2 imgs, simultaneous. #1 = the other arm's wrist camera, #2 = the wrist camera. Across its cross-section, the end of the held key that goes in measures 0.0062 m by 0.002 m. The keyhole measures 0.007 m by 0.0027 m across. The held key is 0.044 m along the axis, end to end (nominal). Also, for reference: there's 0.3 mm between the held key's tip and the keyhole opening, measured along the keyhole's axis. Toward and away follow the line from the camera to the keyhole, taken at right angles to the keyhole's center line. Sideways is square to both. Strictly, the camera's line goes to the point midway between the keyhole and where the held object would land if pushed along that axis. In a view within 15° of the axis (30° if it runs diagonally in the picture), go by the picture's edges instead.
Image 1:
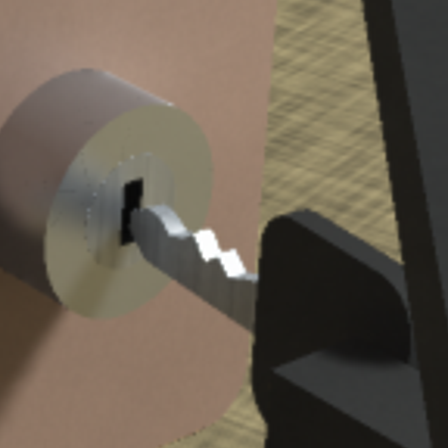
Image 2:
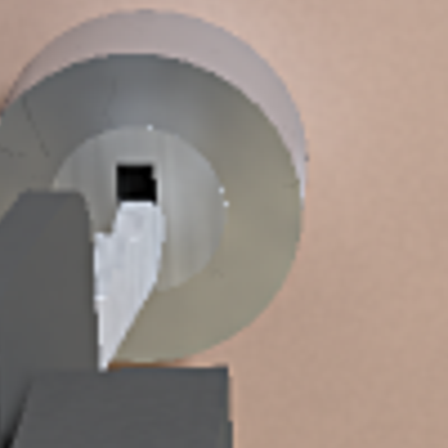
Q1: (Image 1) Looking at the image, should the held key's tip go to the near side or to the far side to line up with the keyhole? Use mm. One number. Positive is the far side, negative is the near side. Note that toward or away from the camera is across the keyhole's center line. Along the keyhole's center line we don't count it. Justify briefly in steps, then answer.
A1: Image 1: tip at [138, 218], keyhole at [131, 212]
Image 2: tip at [148, 222], keyhole at [137, 210]
Let g be the gap along the axis, d the offset away from image 1's camera, and s the offset downward in image 1
s ≈ 0.2 mm
In image 1 it looks 0.9 mm out along the axis: 0.75 g + 0.66 d = 0.9
In image 2 it looks 0.9 mm across the axis (right is positive): 0.96 d - 0.3 s = 0.9
Solving: g = 0.3 mm, d = 1.0 mm
Final answer: -1.0
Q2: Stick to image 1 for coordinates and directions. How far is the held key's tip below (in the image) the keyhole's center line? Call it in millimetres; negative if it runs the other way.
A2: 0.2
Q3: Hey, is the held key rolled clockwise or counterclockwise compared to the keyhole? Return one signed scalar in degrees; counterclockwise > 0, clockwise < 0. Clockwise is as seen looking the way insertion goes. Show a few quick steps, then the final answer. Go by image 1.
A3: Across its tip, its midline runs from [137, 226] to [138, 209]
Matched to the keyhole, that would run from [137, 226] to [138, 209]
So it's rolled about 0°
Final answer: 0
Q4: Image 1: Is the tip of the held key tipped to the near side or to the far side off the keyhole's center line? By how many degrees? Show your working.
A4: Tip at [138, 218]
30 mm back along its center line: [320, 340]
If it were straight, that would be at [348, 334]
The difference has a component of 20.2 px to the near side
At about 6.4 px/mm, that's 20.2 / 6.4 = 3.2 mm
Its rear end leans asin(3.2 / 30) = 6° that way, so its tip points to the far side
Final answer: 6° to the far side
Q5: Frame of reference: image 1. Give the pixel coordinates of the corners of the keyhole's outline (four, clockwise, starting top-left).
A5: [123, 183], [143, 176], [138, 240], [118, 247]
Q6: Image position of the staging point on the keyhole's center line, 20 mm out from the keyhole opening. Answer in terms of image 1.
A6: [267, 287]
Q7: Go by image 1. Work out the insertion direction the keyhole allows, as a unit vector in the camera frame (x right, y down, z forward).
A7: [-0.68, -0.20, 0.71]
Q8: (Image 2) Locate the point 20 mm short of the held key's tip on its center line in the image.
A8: [82, 329]
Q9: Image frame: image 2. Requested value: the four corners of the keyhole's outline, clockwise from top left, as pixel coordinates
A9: [115, 163], [154, 162], [160, 257], [121, 258]
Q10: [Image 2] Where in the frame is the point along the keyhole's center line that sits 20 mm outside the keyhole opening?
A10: [108, 320]
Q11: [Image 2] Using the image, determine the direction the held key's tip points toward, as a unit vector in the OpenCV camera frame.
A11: [0.10, -0.32, 0.94]
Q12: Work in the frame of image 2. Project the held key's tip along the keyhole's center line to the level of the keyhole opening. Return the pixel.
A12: [149, 221]
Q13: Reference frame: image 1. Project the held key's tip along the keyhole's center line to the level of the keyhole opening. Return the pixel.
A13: [136, 217]
